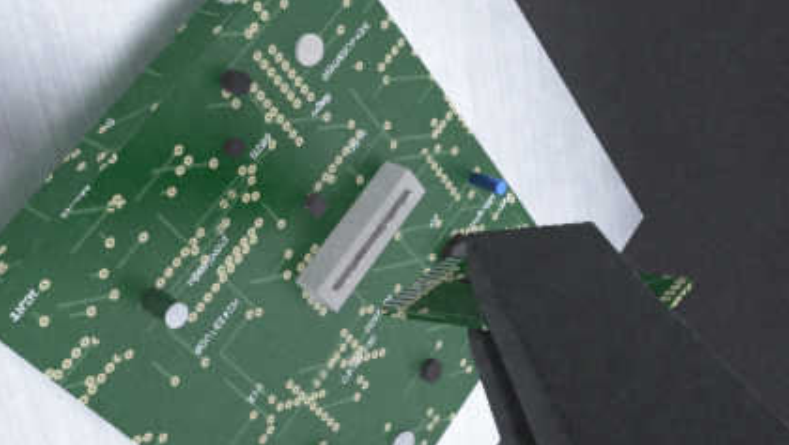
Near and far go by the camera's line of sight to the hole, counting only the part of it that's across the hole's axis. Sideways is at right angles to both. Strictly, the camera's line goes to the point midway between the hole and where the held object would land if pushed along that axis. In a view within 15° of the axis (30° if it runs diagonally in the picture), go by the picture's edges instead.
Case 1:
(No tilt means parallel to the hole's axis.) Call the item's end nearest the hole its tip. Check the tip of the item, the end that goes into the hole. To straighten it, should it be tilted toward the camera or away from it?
Away from it

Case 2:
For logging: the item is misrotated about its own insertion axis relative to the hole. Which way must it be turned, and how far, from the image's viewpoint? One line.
counterclockwise 35 degrees

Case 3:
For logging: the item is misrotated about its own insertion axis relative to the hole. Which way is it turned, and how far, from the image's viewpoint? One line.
clockwise 35 degrees

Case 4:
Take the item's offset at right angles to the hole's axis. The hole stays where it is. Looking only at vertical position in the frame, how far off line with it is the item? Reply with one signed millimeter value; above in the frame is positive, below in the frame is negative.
-4.4 mm

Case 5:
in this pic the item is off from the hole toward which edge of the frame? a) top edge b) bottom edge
b

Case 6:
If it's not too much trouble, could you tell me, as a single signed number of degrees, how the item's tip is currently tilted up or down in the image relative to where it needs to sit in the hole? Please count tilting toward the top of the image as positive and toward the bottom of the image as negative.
-15°

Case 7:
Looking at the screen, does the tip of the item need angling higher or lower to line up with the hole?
Higher
